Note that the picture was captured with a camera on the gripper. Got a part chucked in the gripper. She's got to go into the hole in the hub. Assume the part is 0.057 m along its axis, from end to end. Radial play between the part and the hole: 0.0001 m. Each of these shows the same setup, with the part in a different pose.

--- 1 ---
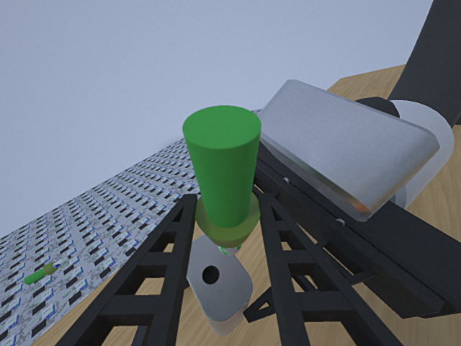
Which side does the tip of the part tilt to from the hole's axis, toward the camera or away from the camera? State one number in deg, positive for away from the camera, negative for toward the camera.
4
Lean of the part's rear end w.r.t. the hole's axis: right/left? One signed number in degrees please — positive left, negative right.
2

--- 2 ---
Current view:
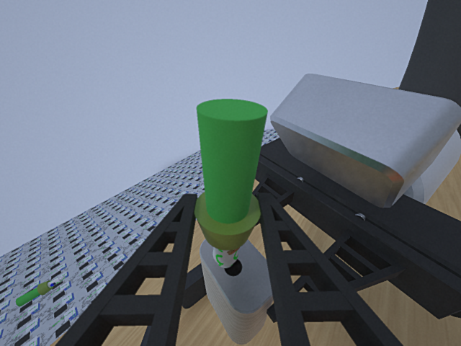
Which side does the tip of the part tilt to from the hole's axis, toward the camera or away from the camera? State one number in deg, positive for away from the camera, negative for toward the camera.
0
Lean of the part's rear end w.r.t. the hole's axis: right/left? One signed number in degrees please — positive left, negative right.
-2

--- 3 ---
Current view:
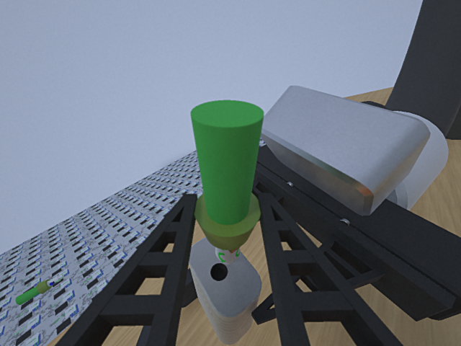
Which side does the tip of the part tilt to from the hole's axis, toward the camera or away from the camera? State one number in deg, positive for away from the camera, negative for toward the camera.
2
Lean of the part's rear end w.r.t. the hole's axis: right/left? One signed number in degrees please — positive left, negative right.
0

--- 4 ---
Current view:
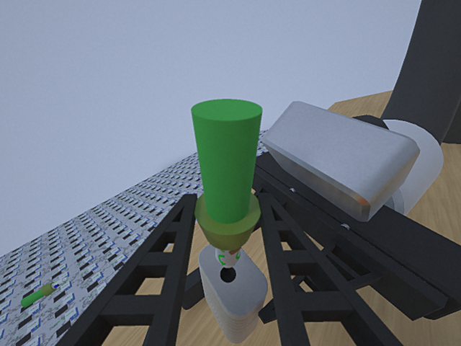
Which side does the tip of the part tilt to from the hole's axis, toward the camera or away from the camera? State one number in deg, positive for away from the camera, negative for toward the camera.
0
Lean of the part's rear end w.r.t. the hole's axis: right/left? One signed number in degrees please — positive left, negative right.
0

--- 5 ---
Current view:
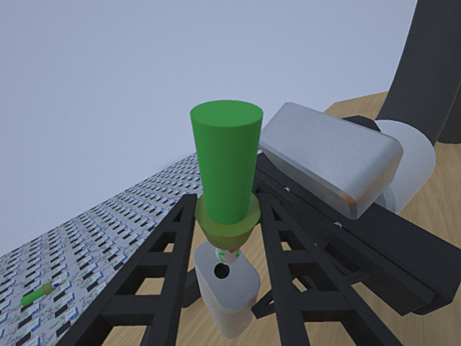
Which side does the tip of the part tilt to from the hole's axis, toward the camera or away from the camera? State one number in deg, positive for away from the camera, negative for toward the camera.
3
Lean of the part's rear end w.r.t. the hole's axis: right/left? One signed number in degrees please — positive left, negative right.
0

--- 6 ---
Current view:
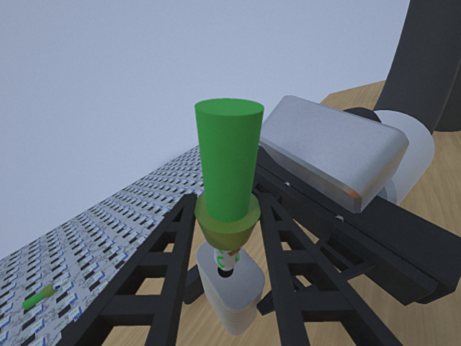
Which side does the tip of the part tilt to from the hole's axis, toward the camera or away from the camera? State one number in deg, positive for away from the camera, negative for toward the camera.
-4
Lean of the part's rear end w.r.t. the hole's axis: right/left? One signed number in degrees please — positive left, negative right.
-2

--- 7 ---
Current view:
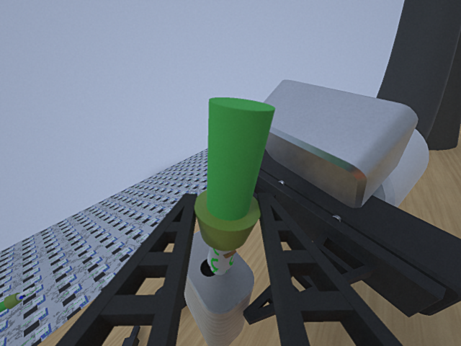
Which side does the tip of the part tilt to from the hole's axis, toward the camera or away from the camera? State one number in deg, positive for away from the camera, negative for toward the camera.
-3
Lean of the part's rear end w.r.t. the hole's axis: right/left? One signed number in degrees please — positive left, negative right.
-4

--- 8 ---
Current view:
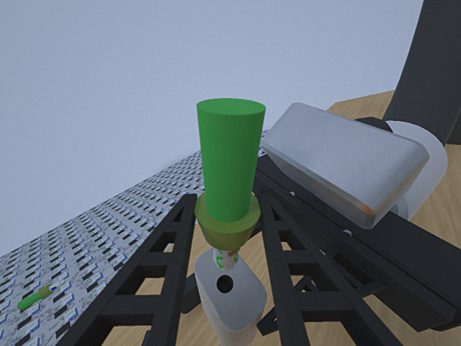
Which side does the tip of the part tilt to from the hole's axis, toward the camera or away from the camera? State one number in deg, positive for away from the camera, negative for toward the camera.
-3
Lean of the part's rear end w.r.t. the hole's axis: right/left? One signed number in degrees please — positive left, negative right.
-2
